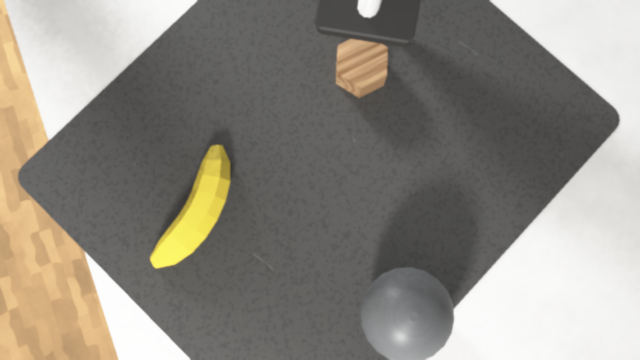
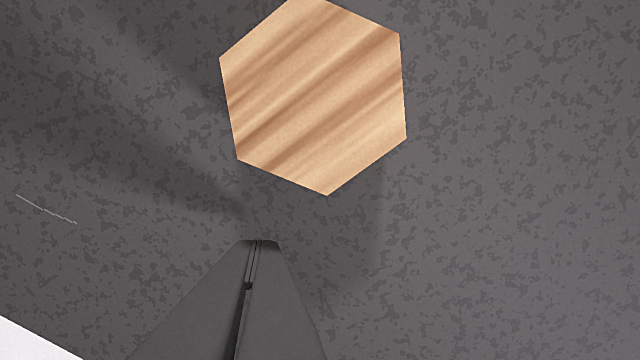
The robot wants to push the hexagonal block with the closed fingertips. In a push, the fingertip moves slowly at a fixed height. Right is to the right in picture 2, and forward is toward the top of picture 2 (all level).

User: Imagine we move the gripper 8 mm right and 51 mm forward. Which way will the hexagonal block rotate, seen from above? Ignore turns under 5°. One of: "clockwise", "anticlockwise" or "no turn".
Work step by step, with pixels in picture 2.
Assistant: The push goes from [257, 243] to [278, 79].
In picture 2, it goes mostly up.
The center of mass is at [316, 97].
The push's line passes left of the center of mass.
Pushing up, left of the center of mass, turns it clockwise.
Answer: clockwise

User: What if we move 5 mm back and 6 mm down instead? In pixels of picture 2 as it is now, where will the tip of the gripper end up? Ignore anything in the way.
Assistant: [261, 249]

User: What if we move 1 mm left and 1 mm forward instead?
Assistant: [256, 240]

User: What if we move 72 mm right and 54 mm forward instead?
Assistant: [504, 68]
